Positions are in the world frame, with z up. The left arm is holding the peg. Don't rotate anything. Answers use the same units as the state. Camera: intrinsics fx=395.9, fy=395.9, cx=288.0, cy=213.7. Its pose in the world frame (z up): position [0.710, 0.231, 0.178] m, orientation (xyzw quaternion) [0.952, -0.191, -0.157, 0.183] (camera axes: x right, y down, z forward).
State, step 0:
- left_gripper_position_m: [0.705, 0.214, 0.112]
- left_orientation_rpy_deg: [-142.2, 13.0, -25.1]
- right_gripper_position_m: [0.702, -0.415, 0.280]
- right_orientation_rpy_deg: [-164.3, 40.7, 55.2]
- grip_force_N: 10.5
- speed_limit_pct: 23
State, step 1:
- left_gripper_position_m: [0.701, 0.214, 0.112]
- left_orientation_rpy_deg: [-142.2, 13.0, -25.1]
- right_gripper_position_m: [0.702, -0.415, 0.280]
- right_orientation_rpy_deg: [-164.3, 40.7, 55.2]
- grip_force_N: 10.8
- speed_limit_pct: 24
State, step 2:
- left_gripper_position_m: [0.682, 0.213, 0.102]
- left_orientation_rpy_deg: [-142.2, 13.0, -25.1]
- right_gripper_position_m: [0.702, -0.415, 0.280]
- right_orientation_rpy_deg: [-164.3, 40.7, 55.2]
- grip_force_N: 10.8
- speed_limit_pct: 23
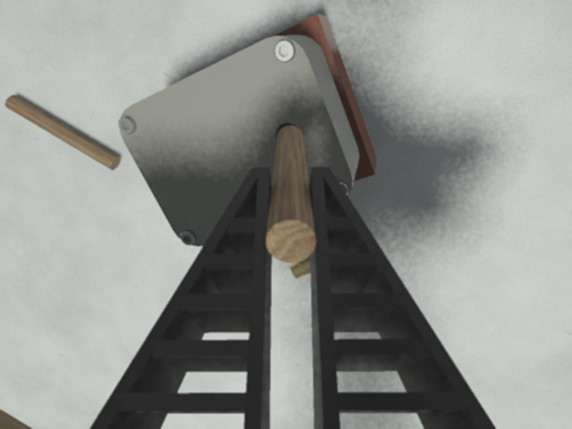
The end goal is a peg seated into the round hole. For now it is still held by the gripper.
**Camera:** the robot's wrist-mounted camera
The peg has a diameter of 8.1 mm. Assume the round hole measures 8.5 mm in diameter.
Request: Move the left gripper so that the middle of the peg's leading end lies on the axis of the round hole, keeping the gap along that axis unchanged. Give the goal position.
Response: [0.679, 0.213, 0.102]

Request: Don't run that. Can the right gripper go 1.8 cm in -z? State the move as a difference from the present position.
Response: [0.000, 0.000, -0.018]

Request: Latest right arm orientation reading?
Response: [-164.3, 40.7, 55.2]
